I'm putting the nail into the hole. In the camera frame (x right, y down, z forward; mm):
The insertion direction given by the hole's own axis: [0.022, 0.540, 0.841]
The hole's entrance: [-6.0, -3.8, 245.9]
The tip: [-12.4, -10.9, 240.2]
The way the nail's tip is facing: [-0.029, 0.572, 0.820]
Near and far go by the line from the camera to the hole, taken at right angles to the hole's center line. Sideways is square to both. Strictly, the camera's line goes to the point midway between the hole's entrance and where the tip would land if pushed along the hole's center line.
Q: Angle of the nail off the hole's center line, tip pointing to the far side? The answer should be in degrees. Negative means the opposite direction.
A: -2
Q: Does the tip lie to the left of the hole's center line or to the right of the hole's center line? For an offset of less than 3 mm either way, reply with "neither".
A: Left
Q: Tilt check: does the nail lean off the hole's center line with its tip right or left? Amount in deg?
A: 3° left
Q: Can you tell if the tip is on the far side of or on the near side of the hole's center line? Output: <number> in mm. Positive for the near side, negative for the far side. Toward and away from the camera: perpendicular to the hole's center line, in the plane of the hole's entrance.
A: -4
